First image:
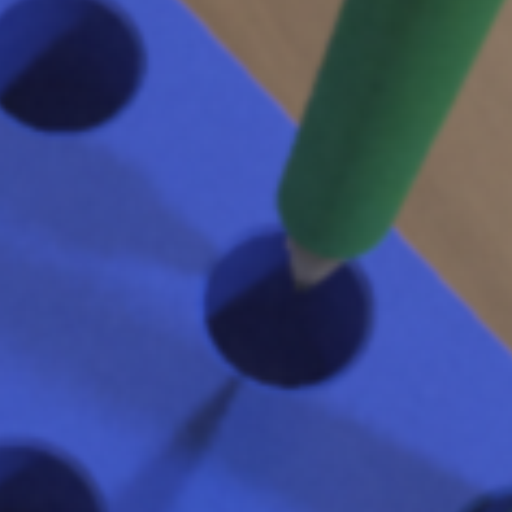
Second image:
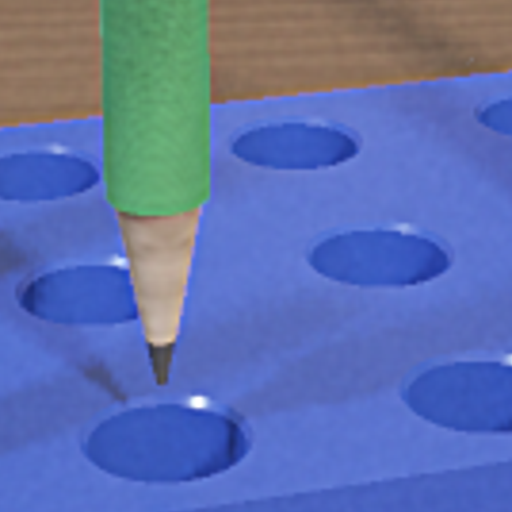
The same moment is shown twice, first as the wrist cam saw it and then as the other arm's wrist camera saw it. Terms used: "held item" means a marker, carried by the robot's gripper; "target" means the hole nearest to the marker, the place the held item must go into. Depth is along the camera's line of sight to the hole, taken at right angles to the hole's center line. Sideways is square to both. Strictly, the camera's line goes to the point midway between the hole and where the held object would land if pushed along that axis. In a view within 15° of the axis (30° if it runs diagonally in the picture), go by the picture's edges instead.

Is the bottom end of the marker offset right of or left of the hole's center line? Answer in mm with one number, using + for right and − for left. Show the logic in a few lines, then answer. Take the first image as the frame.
Bottom at (300, 286), hole at (286, 306)
Gap along the axis ≈ 6.7 mm
Pushed straight in, it lands at (290, 309)
Its miss has a component of 4.7 px right
Scale that way ≈ 9.44 px/mm
Offset = 4.7 / 9.44 = 0.5 mm
Final answer: 0.5
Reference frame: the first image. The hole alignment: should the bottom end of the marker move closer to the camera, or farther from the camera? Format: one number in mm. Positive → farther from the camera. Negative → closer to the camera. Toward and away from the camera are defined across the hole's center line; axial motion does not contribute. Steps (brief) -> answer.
The first image: bottom at (300, 286), hole at (286, 306)
The second image: bottom at (161, 383), hole at (166, 437)
Let g be the gap along the axis, d the offset away from the first image's camera, and s the offset to the right in the first image
s ≈ 0.5 mm
In the first image it looks 2.5 mm out along the axis: 0.38 g + 0.93 d = 2.5
In the second image it looks 5.7 mm out along the axis: 0.87 g - 0.38 d - 0.31 s = 5.7
Solving: g = 6.7 mm, d = -0.1 mm
Final answer: 0.1
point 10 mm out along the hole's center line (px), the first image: (301, 272)
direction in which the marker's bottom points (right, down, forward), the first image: [-0.08, 0.39, 0.92]
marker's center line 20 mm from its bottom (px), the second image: (158, 214)
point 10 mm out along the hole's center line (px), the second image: (165, 354)
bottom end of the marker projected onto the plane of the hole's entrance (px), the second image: (162, 438)
